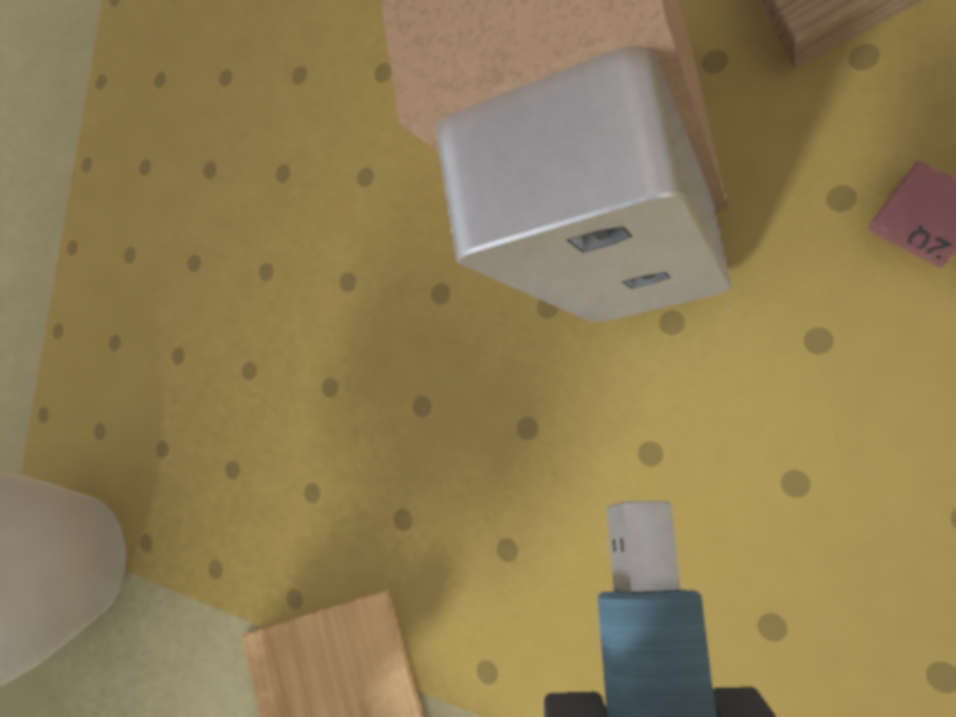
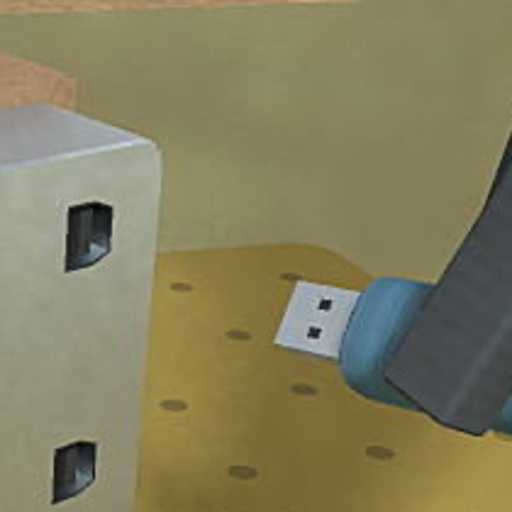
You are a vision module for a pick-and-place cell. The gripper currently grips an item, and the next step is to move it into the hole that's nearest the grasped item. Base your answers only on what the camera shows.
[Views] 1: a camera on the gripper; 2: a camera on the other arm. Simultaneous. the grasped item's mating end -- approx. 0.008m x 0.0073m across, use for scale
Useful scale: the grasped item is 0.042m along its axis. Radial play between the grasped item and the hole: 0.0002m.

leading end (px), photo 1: [639, 503]
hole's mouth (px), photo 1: [601, 238]
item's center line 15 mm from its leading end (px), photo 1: [650, 614]
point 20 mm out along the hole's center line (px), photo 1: [626, 366]
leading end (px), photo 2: [302, 322]
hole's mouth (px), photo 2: [89, 234]
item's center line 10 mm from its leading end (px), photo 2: [364, 335]
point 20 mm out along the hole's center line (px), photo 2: [193, 278]
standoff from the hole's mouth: 39.8 mm
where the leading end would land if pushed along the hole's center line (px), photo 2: [80, 229]
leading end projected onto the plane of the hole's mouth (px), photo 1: [588, 240]
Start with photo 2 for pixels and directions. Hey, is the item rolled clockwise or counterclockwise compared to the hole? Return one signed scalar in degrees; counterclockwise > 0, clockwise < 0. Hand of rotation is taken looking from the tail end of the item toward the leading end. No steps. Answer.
-32
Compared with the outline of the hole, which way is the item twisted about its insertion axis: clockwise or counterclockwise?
It's twisted clockwise.
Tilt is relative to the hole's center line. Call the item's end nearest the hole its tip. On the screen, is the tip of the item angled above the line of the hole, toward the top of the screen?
No
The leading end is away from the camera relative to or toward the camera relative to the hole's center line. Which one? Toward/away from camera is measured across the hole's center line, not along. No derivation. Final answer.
toward
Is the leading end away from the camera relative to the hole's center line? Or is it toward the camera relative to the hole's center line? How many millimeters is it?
toward, 2.0 mm
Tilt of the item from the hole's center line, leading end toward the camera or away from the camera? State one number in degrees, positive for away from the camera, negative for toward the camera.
7
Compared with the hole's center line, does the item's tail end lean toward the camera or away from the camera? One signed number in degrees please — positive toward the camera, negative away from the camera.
7
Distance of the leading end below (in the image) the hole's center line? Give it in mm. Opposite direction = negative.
-0.2
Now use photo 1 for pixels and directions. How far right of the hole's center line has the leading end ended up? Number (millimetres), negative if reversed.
-1.9
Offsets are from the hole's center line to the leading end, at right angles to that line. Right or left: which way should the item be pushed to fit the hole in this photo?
It should be pushed to the right.
